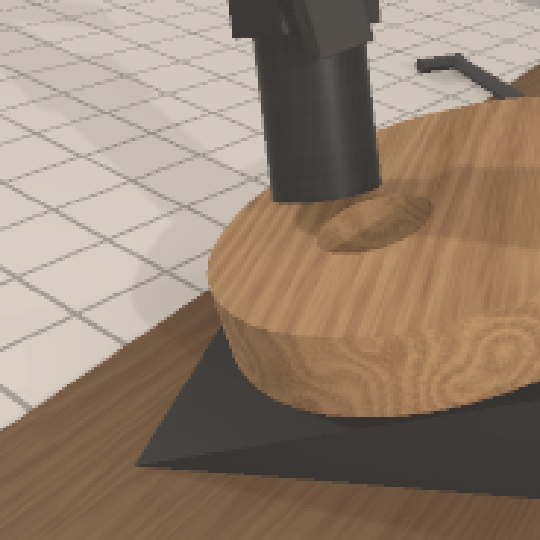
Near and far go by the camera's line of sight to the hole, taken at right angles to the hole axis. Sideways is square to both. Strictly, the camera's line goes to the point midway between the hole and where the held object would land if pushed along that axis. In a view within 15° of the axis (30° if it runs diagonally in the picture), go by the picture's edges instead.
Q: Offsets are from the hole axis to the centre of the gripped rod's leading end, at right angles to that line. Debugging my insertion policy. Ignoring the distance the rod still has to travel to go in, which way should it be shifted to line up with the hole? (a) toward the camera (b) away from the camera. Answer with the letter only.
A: a
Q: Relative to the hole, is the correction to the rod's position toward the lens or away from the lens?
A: Toward the lens
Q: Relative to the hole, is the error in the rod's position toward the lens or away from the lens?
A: Away from the lens
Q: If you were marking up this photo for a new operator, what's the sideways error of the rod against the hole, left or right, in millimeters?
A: Left, 9.7 mm
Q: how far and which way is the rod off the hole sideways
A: 9.7 mm left
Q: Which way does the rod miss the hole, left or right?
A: left
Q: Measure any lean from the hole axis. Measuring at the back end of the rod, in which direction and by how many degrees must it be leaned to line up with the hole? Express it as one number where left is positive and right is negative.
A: +9.4°
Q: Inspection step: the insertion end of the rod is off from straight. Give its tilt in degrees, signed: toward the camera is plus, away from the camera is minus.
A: 12.2°
